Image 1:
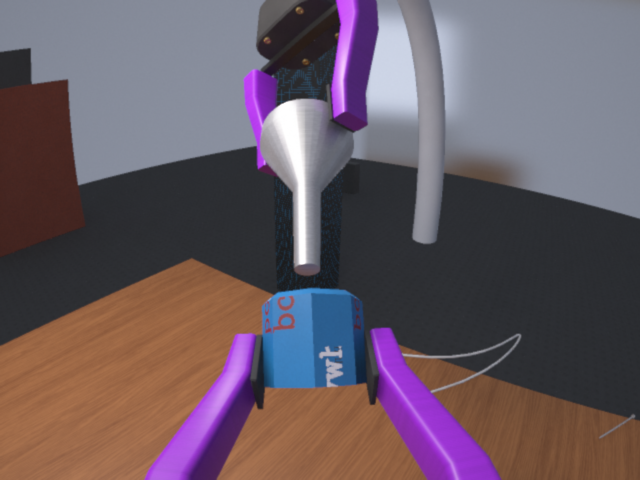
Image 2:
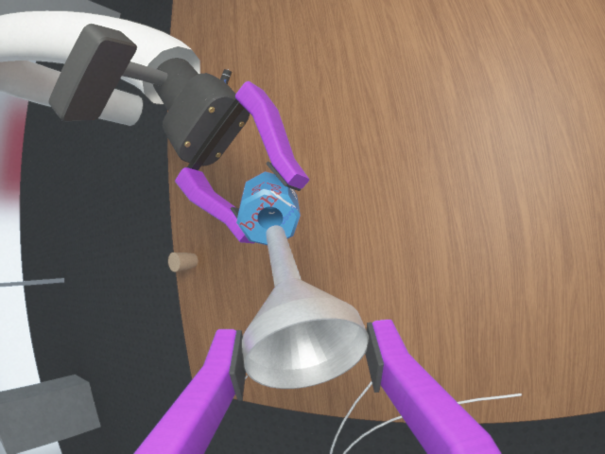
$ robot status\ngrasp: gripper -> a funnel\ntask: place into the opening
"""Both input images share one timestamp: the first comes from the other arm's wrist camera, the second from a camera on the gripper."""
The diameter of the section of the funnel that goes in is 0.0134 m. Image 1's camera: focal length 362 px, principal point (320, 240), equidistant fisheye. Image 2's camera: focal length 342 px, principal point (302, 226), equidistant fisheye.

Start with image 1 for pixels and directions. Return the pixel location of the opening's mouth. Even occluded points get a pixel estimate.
(306, 298)

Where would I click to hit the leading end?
(307, 269)

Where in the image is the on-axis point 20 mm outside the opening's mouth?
(305, 251)

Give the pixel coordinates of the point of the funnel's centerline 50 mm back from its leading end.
(306, 180)

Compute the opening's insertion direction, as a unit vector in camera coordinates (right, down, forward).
[0.05, 0.93, -0.36]

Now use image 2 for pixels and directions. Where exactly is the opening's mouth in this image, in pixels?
(270, 218)

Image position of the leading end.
(275, 233)

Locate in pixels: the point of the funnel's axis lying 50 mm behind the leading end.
(291, 297)

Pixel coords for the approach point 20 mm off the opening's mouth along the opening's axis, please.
(269, 234)

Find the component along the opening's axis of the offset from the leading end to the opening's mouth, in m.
0.0134 m

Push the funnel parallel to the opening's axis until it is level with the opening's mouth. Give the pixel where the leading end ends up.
(275, 222)

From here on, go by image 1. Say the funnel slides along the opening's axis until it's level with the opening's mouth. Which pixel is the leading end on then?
(308, 300)

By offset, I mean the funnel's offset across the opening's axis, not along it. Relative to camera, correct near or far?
Near

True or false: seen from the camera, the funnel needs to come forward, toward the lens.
True

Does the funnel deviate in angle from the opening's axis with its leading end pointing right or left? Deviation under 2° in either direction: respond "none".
none

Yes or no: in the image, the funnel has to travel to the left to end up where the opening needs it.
Yes

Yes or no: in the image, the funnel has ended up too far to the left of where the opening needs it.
No

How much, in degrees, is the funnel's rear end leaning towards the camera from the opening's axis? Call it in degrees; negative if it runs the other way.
-12

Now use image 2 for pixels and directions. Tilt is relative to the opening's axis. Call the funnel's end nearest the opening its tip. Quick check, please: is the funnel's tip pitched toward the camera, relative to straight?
Yes

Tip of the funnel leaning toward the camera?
Yes

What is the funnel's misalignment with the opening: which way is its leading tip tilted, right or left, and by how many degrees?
Left, 8 degrees
